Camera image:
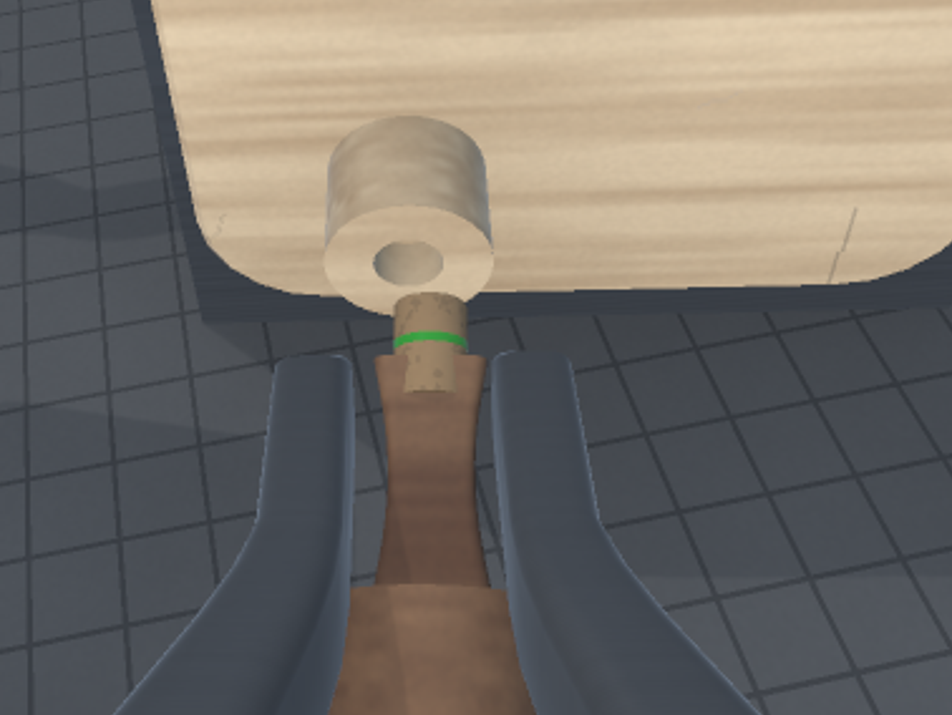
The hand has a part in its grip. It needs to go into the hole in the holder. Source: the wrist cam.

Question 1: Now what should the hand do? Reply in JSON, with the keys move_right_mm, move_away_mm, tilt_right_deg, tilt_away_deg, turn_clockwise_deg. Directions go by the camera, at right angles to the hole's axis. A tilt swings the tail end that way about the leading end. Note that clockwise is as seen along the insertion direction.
{"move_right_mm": -1.8, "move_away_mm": 4.1, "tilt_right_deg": 1, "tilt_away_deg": -18, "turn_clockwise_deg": 0}
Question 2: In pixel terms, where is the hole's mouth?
(408, 263)
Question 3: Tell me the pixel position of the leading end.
(430, 304)
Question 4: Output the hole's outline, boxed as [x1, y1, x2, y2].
[373, 240, 443, 286]
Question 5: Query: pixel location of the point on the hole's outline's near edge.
(407, 240)
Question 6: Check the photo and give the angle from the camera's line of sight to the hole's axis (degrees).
49
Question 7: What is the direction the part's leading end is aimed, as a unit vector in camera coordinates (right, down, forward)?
[0.03, -0.89, 0.46]
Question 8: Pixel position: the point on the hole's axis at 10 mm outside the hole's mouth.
(410, 353)
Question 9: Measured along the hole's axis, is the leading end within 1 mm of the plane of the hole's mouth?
no
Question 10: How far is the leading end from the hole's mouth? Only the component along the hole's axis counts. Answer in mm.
8.0 mm
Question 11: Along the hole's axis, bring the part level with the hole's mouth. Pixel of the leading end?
(427, 232)
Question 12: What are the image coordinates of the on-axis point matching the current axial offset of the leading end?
(410, 335)
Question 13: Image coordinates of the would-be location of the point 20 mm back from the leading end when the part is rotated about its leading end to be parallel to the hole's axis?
(438, 522)
